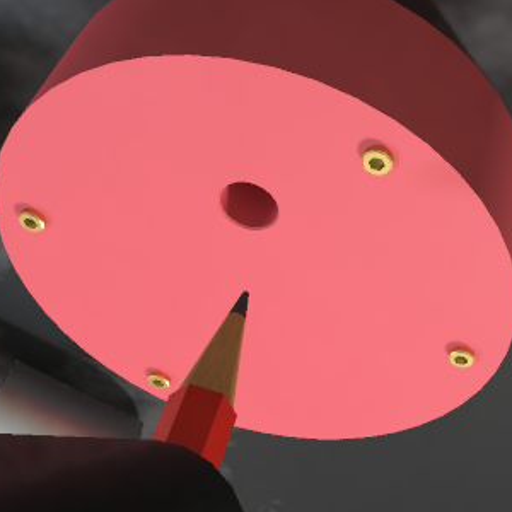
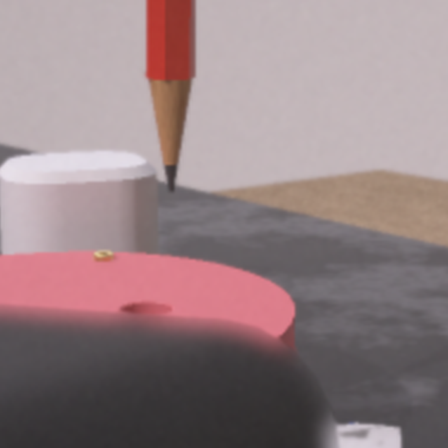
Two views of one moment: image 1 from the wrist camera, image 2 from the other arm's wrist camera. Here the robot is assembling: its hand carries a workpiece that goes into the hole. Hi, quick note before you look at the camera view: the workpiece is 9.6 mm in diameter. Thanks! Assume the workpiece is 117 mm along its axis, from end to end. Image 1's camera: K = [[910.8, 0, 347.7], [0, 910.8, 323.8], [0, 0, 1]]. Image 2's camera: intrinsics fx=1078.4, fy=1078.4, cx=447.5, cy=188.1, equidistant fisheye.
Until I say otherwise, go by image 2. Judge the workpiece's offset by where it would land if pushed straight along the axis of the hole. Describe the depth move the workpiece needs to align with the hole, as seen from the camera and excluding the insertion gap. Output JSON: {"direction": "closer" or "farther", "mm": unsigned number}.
{"direction": "farther", "mm": 7.1}
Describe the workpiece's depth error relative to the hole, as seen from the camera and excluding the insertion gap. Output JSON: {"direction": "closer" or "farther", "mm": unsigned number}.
{"direction": "closer", "mm": 7.1}
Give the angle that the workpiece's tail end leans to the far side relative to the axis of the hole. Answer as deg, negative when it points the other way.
0.0
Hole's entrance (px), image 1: (248,206)
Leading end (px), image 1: (246,293)
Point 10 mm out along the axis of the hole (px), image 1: (231,246)
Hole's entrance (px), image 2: (146,308)
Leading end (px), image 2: (171,191)
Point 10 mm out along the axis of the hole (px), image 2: (144,258)
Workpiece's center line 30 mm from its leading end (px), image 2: (170,29)
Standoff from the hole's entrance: 24.4 mm
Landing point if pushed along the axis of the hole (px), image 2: (174,317)
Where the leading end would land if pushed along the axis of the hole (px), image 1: (286,187)
